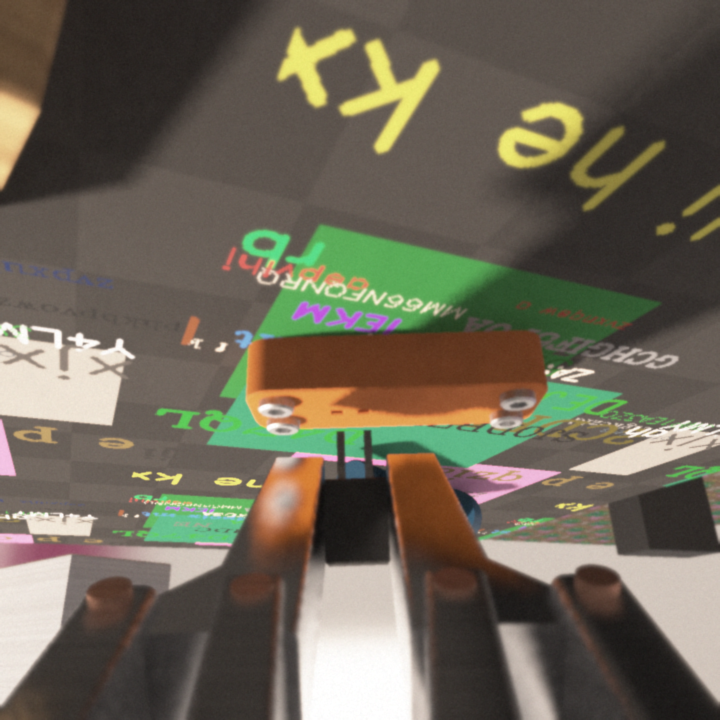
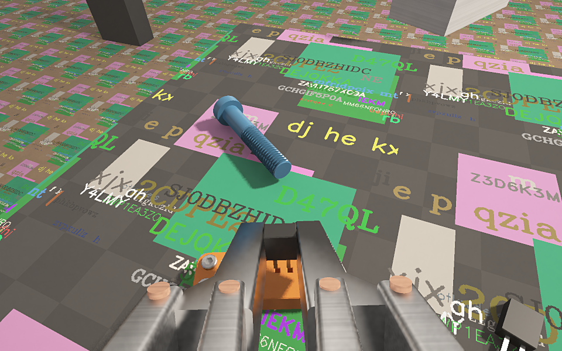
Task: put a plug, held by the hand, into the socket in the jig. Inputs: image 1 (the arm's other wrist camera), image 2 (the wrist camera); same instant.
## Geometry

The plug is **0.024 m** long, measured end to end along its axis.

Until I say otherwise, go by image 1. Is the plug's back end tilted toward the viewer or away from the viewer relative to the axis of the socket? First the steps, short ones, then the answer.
Tip at (353, 431)
20 mm back along its center line: (357, 540)
If it were straight, that would be at (356, 539)
The difference has a component of 0.9 px away from the viewer
At about 0.91 px/mm, that's 0.9 / 0.91 = 1.0 mm
Its back end leans asin(1.0 / 20) = 3° that way, so its tip points toward the viewer
Final answer: away

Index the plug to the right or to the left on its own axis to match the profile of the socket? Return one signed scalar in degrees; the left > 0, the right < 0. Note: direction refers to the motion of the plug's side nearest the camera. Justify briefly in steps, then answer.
Across its tip, its midline runs from (336, 432) to (371, 430)
Matched to the socket, that would run from (336, 432) to (371, 430)
So it's rolled about 0°
Final answer: 0
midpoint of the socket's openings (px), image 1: (350, 412)
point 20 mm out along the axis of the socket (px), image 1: (353, 517)
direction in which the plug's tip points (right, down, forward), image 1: [-0.03, -0.93, 0.37]
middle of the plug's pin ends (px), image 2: (282, 266)
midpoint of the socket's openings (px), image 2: (283, 270)
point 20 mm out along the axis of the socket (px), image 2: (282, 243)
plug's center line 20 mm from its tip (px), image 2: (280, 237)
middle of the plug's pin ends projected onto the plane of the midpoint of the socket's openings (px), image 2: (282, 271)
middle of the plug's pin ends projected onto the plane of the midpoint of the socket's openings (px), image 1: (353, 411)
